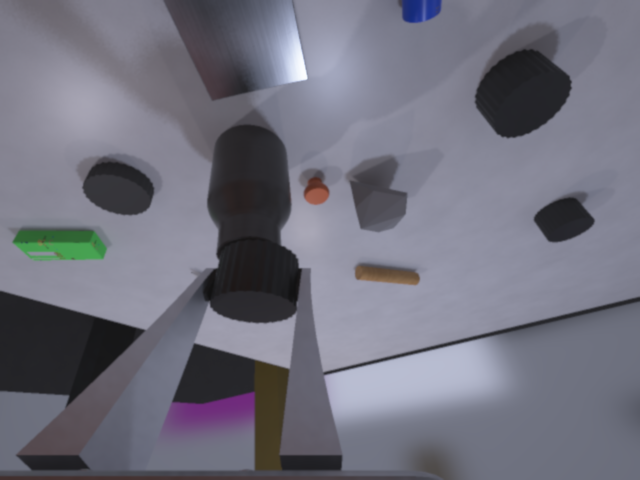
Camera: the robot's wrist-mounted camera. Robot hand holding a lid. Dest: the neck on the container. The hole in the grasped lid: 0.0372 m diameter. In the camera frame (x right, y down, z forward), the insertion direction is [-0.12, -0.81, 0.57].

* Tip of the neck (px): (249, 256)
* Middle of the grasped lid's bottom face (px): (260, 261)
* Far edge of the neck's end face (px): (250, 271)
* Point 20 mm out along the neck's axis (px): (249, 288)
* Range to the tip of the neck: 16.8 cm
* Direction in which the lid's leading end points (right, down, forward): [0.00, -0.82, 0.57]
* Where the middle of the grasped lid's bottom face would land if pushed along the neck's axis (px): (260, 255)

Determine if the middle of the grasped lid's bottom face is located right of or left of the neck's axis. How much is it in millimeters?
Right, 6 mm

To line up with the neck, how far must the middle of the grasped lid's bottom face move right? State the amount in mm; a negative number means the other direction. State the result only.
-6

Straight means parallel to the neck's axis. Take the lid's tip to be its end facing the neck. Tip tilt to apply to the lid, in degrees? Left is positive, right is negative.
+6.9°

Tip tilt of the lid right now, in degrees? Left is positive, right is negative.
-6.9°

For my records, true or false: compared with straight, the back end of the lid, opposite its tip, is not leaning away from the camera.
False

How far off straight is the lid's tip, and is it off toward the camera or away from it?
1.9°, toward the camera
